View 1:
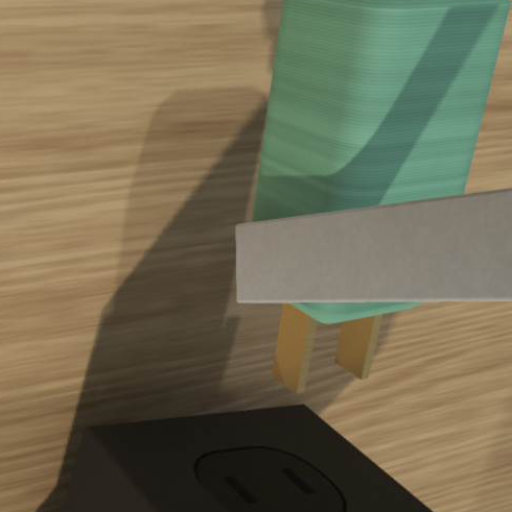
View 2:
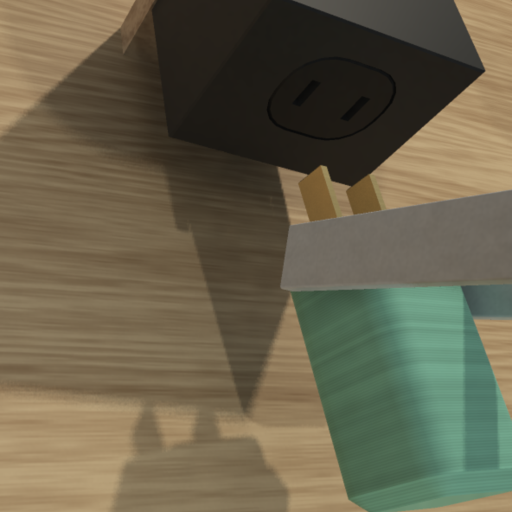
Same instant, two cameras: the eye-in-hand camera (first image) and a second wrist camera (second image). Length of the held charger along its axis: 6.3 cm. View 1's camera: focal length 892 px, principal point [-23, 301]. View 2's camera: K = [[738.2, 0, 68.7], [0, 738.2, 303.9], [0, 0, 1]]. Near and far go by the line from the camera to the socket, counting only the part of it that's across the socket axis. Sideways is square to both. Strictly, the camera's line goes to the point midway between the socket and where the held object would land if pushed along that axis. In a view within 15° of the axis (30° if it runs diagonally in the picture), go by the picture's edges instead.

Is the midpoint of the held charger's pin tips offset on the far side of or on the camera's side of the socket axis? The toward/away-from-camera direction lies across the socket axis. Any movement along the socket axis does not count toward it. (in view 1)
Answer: far side
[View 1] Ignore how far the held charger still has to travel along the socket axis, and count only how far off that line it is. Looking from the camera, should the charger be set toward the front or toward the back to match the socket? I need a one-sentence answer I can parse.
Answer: It should be set toward the front.
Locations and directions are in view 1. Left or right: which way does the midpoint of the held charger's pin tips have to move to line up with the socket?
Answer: left
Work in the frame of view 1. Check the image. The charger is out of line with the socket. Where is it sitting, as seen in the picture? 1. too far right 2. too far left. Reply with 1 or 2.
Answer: 1
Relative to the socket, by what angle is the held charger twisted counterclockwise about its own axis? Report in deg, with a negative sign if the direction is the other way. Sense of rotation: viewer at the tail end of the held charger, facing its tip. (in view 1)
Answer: -3
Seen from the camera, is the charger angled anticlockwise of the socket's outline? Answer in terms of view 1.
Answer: No
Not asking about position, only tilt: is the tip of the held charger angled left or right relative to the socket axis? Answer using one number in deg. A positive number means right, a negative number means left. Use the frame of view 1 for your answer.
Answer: 9
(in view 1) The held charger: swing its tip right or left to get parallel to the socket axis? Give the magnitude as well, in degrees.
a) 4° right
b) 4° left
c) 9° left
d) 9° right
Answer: c
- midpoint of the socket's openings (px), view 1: [269, 485]
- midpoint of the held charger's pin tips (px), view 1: [319, 378]
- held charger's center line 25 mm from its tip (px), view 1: [346, 236]
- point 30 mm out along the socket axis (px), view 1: [329, 334]
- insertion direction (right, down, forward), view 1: [-0.17, 0.88, 0.44]
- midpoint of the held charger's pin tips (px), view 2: [336, 177]
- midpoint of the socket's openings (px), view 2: [330, 101]
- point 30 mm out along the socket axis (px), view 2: [364, 215]
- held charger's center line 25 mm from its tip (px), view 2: [373, 293]
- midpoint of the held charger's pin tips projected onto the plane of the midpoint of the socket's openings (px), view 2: [314, 101]
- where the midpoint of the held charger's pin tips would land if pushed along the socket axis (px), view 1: [279, 478]
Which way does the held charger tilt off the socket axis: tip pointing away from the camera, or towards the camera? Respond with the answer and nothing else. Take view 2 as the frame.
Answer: towards
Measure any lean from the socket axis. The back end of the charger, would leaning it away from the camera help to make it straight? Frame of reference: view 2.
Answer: No
